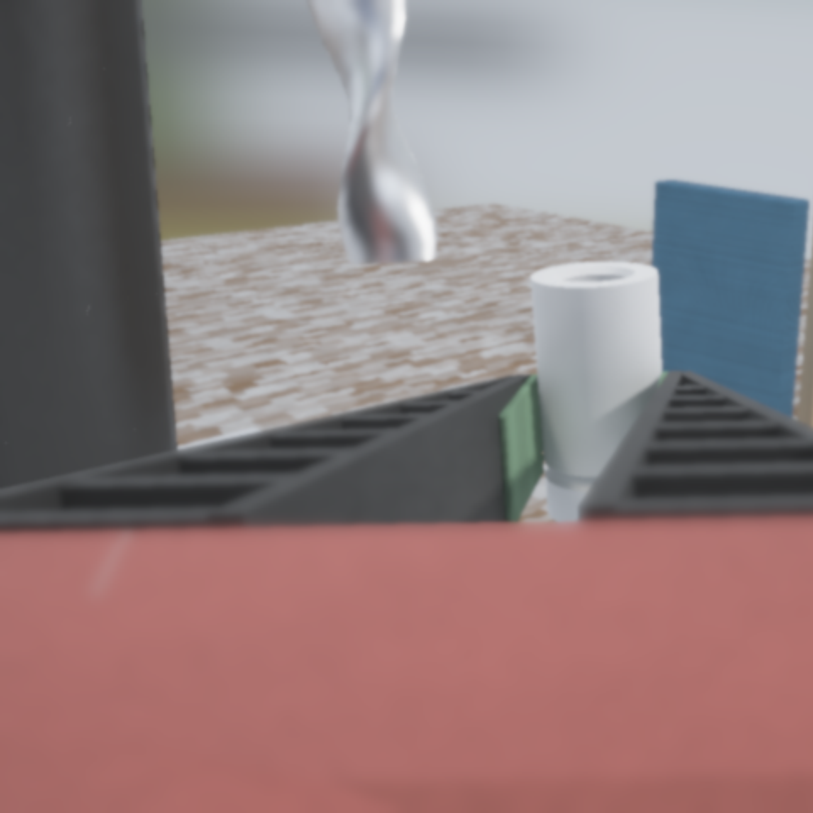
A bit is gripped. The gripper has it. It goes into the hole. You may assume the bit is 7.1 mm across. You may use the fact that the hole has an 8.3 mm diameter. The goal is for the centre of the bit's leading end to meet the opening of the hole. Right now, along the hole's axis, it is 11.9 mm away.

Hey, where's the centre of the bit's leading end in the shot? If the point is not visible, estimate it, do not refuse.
[392, 259]

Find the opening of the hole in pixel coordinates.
[594, 273]

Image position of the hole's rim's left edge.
[560, 275]

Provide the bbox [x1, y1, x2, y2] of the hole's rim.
[560, 267, 628, 280]

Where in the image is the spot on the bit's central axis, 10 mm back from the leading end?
[374, 127]

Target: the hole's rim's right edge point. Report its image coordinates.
[628, 272]

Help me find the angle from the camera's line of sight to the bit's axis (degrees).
83

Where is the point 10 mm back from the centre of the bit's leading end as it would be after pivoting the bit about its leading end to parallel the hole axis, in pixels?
[378, 127]

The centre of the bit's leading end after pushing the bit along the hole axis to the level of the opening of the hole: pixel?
[408, 407]

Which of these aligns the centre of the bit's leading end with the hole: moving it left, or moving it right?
right

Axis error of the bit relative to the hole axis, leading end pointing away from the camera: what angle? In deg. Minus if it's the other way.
-3

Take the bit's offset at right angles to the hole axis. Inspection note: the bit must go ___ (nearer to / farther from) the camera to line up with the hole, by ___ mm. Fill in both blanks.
Farther from, 50.6 mm

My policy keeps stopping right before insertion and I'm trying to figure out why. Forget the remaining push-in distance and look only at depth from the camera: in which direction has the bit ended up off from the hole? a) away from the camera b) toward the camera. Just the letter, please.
b

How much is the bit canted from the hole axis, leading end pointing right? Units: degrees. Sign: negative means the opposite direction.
2
